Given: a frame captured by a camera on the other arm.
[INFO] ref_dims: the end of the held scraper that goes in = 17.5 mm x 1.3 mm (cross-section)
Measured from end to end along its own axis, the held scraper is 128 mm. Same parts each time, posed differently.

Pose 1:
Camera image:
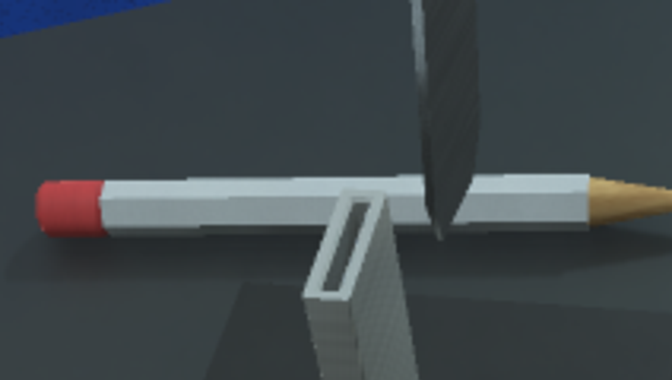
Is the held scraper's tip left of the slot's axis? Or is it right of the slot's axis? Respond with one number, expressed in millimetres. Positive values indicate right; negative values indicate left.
15.8
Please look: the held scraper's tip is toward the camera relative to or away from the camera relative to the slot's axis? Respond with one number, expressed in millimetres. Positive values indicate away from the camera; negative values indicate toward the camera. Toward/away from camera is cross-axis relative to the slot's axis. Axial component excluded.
-4.8

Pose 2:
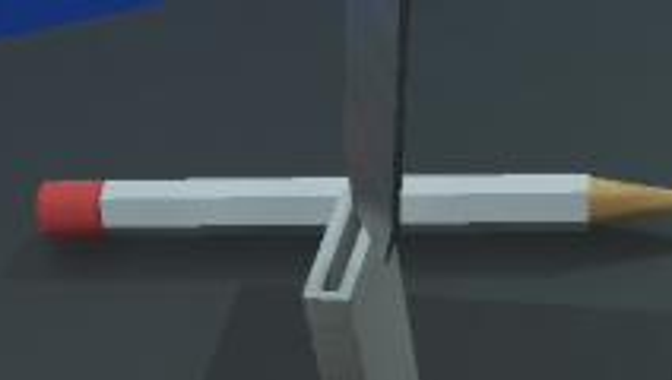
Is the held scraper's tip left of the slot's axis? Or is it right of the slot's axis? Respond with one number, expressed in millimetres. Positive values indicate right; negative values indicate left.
3.6
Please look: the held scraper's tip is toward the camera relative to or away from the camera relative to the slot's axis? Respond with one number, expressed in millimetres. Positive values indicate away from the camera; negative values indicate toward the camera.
-2.7

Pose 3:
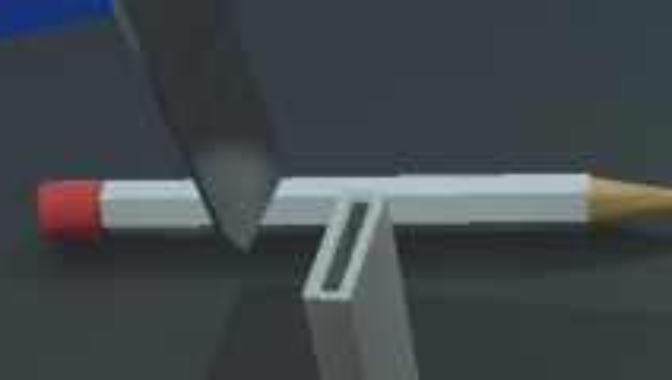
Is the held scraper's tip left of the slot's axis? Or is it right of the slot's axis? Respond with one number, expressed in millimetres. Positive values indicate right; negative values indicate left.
-10.7
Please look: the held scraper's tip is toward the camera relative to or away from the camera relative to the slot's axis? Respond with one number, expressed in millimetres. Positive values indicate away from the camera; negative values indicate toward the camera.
4.5

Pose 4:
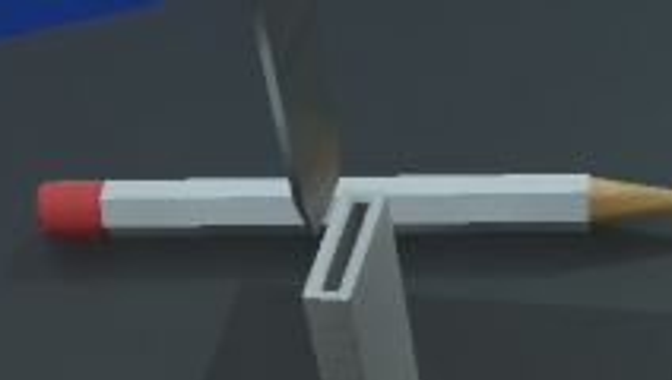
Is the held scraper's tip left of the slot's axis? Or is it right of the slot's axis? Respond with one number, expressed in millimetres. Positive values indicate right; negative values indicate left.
-1.7
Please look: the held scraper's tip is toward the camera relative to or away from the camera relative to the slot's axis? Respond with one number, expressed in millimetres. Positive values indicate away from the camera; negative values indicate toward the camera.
1.7
